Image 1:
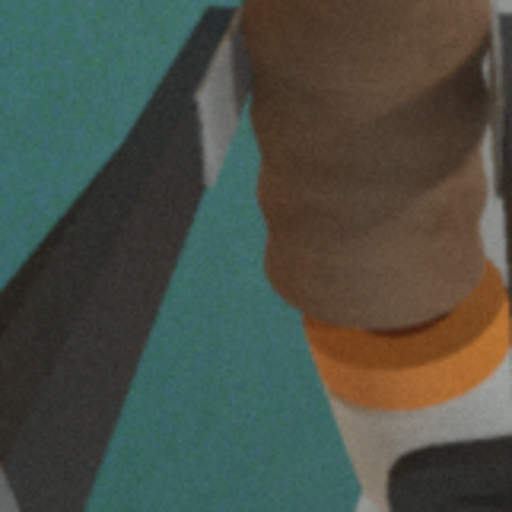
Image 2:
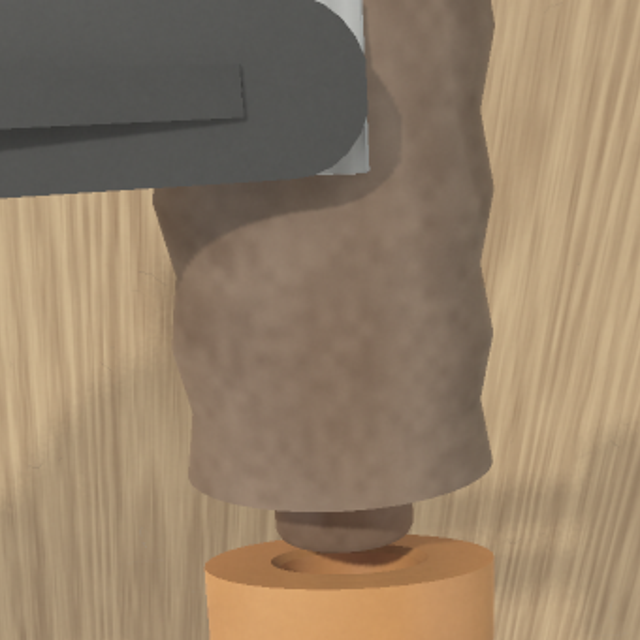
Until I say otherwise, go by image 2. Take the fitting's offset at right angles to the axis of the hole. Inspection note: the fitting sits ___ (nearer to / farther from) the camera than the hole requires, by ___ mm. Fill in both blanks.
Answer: Farther from, 3.1 mm
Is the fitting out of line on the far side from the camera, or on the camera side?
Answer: On the far side from the camera, 3.1 mm.
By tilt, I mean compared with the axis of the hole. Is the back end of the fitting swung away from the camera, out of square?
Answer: No
